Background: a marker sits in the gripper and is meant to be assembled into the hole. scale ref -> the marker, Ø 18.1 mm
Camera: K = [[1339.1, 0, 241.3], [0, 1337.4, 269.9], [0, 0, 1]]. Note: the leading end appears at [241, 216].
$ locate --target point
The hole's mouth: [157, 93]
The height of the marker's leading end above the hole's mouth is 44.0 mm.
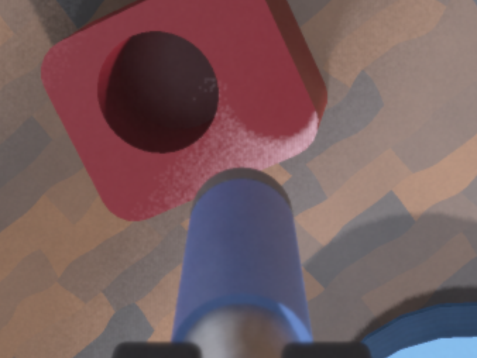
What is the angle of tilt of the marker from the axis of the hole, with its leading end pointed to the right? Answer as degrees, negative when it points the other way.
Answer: -8
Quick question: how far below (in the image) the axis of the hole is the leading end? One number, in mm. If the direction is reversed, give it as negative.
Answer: 13
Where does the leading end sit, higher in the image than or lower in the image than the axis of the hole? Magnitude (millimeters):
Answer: Lower, 13 mm
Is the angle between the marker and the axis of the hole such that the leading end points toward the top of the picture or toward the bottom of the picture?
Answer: Down
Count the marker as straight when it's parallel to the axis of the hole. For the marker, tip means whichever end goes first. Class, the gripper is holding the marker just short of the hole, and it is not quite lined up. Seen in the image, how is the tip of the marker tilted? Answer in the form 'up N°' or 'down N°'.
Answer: down 3°
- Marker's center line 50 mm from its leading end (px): [241, 300]
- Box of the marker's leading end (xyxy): [196, 171, 286, 259]
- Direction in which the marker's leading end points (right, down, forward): [0.00, -0.28, 0.96]
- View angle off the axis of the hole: 16°
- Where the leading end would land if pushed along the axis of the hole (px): [269, 155]
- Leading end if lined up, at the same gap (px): [110, 142]
